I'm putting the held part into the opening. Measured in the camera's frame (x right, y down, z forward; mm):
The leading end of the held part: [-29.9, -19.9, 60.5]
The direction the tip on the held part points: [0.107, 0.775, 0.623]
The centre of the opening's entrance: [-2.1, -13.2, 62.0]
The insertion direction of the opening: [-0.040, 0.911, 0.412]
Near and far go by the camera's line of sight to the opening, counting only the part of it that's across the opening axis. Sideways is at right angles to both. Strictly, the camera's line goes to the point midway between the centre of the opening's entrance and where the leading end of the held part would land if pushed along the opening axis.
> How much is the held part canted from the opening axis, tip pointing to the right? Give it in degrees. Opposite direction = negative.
+12
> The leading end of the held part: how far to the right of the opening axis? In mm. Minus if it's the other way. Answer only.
-27
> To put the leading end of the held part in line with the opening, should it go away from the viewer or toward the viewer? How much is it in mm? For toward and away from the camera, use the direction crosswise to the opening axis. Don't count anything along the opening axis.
8 mm toward
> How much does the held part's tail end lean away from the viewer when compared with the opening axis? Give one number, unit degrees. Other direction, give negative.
-12
